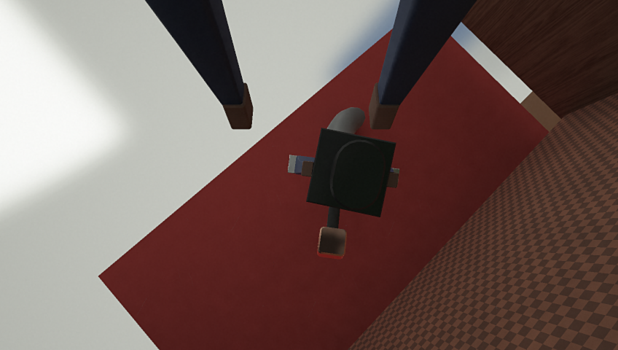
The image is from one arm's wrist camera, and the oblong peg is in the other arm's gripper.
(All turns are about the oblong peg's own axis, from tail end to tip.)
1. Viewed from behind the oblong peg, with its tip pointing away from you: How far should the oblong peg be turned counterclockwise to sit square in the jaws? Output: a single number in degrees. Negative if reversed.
-4.3

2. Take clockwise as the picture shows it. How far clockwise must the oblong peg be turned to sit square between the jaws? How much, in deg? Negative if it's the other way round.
-4.3
